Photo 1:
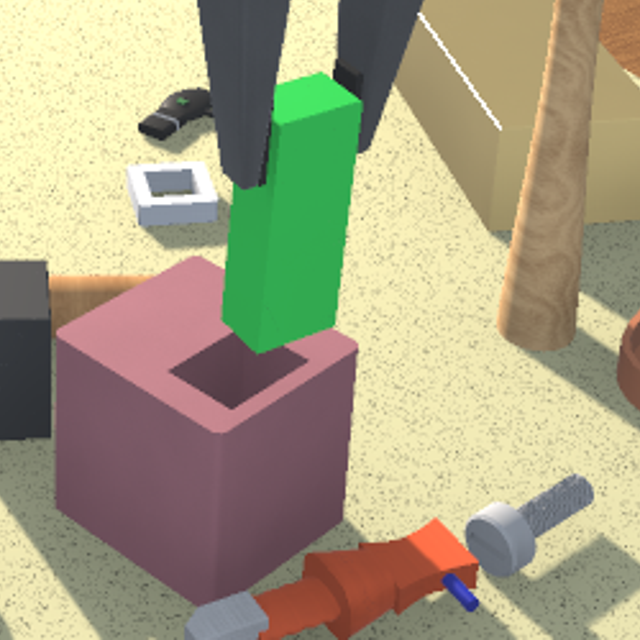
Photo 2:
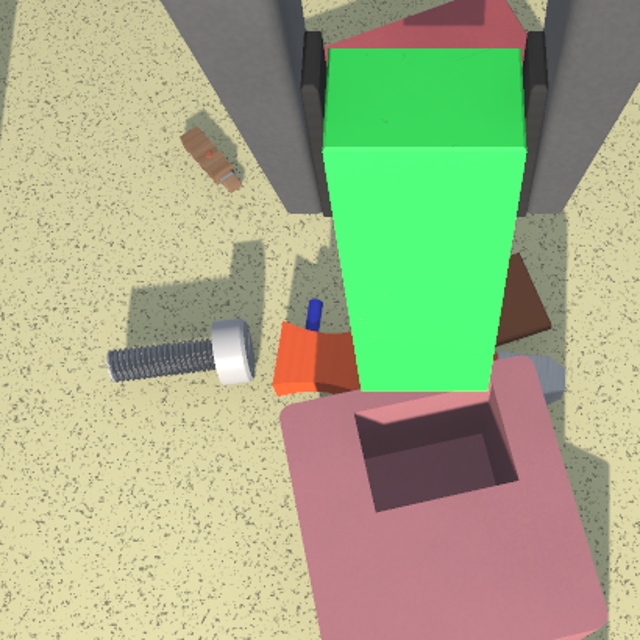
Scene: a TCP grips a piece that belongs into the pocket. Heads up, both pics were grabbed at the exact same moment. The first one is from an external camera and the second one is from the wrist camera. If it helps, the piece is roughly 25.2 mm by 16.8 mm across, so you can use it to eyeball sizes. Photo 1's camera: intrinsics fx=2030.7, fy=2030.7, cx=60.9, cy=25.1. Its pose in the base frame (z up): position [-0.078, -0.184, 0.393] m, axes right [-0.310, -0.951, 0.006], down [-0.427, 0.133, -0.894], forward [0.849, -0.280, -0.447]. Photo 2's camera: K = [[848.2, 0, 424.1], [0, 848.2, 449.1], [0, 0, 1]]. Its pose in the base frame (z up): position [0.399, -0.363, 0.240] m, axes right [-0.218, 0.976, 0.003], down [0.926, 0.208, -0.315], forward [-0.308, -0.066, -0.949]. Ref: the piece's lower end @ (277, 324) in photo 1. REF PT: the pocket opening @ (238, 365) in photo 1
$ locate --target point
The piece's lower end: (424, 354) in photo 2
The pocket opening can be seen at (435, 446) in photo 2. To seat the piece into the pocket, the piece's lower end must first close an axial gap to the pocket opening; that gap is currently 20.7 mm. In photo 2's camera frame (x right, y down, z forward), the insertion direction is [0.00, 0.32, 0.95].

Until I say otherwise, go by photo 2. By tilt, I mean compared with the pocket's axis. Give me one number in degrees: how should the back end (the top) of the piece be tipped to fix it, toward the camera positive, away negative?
+3°
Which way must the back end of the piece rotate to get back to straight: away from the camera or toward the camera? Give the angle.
Toward the camera, 3°
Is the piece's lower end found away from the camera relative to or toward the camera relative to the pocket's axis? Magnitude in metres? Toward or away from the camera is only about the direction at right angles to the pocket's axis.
0.0127 m away
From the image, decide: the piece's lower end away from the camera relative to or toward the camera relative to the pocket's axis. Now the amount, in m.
0.0127 m away
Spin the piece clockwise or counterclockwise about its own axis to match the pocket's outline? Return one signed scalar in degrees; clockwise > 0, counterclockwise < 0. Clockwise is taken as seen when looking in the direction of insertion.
-13
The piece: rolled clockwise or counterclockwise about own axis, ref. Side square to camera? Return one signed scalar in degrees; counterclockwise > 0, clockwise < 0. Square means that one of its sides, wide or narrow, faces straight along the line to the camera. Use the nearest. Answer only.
0
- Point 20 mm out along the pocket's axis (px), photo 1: (242, 305)
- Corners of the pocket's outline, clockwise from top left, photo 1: (166, 371), (245, 324), (310, 360), (231, 410)
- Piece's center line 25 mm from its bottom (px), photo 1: (286, 246)
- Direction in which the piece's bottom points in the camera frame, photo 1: [-0.03, 0.87, 0.48]
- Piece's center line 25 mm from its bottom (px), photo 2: (424, 288)
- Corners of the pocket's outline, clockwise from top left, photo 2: (353, 412), (492, 383), (519, 480), (375, 512)
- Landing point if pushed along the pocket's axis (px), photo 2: (424, 392)
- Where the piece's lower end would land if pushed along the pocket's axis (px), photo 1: (273, 387)
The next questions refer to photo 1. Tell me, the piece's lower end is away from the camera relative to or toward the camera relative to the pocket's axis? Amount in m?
0.0086 m toward
